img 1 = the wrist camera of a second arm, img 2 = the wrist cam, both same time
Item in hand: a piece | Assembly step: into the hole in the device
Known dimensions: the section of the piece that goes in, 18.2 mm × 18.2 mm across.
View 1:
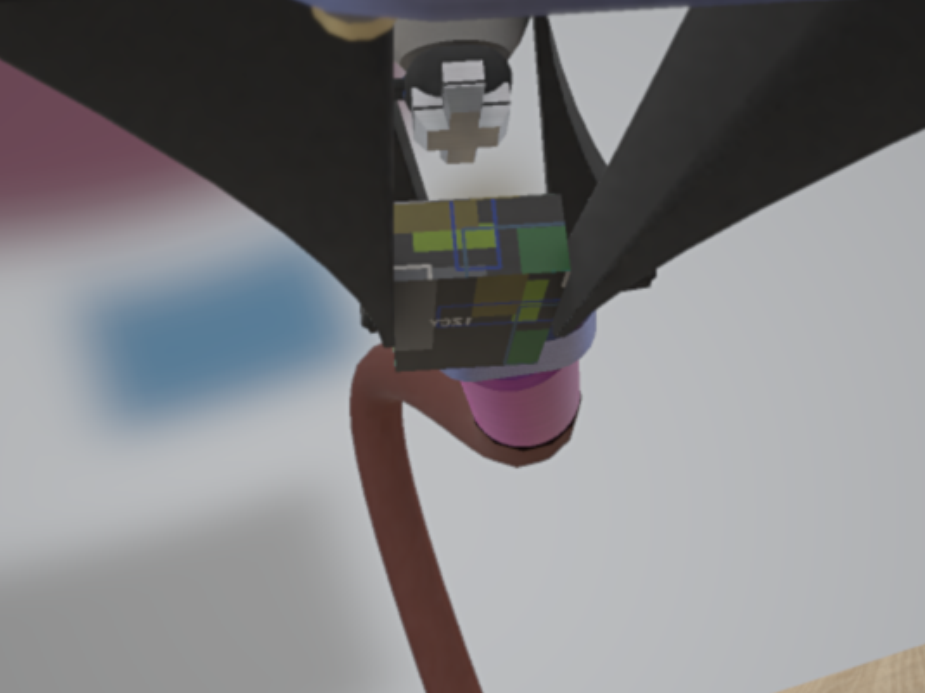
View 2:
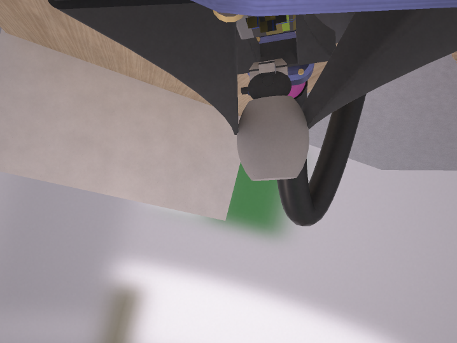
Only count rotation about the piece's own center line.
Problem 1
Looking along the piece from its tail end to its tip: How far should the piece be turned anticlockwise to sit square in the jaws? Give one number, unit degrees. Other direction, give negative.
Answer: -12

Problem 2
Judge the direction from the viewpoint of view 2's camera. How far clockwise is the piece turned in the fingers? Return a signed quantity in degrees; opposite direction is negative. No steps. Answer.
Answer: -12

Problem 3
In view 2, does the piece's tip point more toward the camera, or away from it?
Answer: away
